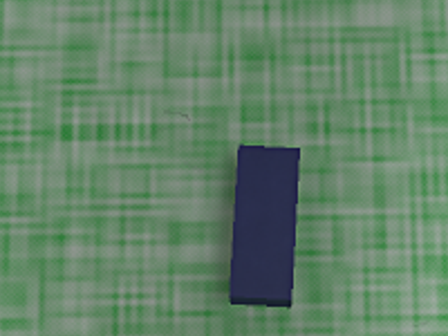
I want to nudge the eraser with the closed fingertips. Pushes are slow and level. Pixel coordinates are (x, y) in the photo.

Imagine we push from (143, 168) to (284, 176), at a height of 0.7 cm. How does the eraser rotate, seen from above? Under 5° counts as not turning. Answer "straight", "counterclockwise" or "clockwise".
clockwise
